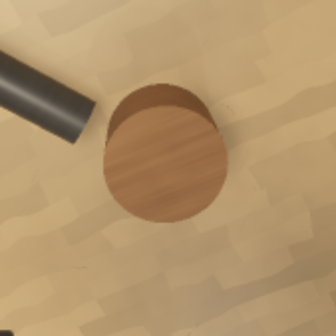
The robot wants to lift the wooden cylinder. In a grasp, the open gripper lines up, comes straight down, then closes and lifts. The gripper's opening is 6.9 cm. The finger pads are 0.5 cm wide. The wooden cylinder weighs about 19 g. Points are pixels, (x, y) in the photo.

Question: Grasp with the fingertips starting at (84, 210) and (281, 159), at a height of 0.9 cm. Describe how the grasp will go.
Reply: It slips out as the fingers close.
